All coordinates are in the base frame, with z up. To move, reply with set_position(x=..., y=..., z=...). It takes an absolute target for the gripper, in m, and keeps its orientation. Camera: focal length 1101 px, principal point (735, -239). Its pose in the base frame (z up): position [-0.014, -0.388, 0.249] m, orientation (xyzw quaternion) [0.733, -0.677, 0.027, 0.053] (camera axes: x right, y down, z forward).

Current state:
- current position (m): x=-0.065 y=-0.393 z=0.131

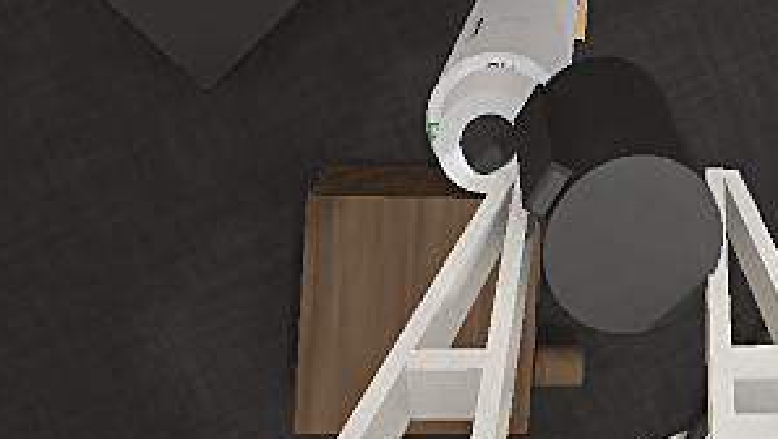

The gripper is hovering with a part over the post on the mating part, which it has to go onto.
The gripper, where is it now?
x=-0.065 y=-0.393 z=0.131
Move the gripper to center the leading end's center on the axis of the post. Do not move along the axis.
set_position(x=-0.070, y=-0.380, z=0.131)
